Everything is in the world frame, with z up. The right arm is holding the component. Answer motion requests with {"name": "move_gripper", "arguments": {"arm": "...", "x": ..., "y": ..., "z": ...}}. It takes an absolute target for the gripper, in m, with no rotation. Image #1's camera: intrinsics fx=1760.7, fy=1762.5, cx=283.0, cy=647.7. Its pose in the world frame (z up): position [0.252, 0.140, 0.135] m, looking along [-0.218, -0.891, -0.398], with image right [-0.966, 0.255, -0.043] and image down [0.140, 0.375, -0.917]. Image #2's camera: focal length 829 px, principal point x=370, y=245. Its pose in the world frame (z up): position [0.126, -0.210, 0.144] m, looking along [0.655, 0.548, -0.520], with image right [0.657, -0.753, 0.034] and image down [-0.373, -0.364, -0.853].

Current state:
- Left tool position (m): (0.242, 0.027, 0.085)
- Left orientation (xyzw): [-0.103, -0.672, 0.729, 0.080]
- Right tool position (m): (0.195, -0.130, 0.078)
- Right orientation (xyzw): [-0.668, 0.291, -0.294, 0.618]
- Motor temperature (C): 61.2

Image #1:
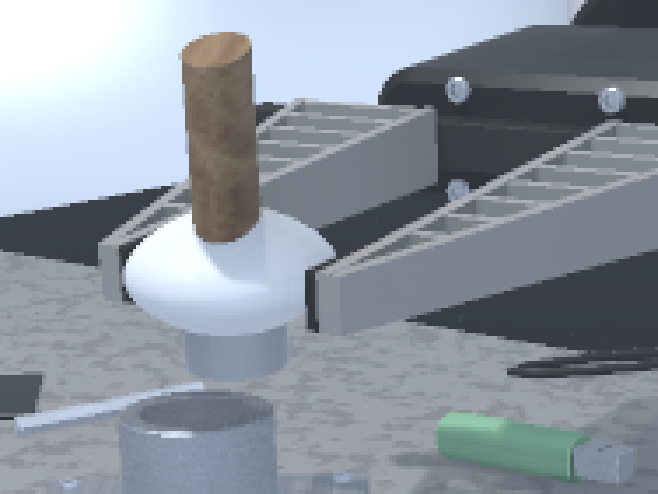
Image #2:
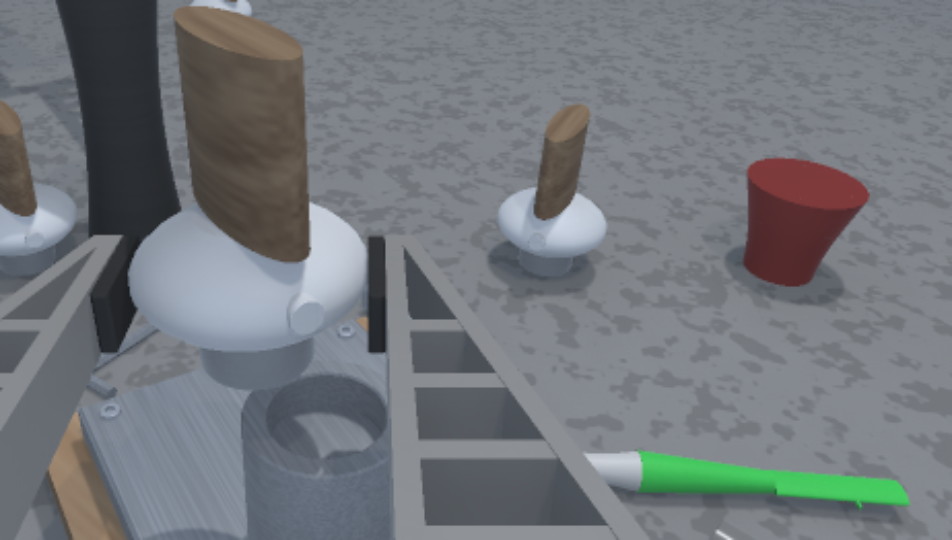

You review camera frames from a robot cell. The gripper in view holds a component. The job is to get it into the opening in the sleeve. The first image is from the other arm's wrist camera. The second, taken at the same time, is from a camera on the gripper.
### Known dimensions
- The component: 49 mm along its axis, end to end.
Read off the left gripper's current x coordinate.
0.242

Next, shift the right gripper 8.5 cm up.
{"name": "move_gripper", "arguments": {"arm": "right", "x": 0.195, "y": -0.130, "z": 0.163}}

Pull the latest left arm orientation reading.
[-0.103, -0.672, 0.729, 0.080]
